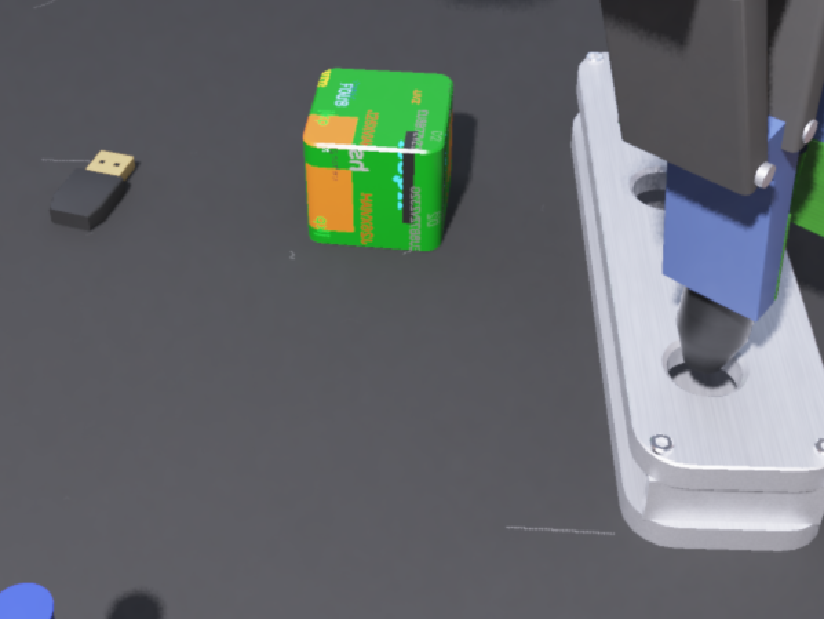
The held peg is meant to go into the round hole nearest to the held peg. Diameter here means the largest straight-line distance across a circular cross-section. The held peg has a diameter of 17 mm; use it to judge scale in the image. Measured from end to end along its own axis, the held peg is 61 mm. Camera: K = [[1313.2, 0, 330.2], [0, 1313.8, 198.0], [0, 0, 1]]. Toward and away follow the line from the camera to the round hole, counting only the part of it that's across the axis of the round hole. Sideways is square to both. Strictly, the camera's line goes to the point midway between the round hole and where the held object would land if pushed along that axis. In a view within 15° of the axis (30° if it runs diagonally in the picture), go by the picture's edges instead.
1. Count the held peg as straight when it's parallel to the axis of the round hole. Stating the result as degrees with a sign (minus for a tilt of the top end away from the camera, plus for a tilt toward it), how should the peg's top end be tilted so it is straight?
+8.7°
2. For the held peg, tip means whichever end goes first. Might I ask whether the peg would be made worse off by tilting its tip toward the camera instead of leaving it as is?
Yes
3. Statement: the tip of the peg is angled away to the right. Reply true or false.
false
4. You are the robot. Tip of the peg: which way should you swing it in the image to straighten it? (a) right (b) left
a
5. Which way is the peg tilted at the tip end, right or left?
Left
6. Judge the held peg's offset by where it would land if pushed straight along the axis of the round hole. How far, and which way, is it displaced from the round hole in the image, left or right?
0.8 mm left
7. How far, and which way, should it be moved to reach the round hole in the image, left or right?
0.8 mm right
